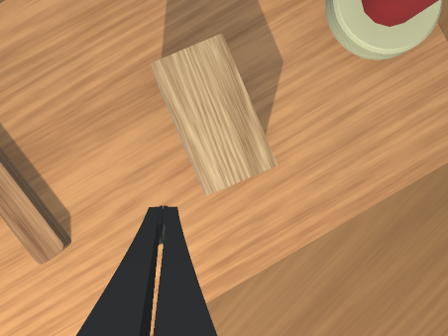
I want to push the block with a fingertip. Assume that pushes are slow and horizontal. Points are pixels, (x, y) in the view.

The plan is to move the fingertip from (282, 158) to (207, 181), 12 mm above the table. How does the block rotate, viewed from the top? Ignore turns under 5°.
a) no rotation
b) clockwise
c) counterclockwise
b
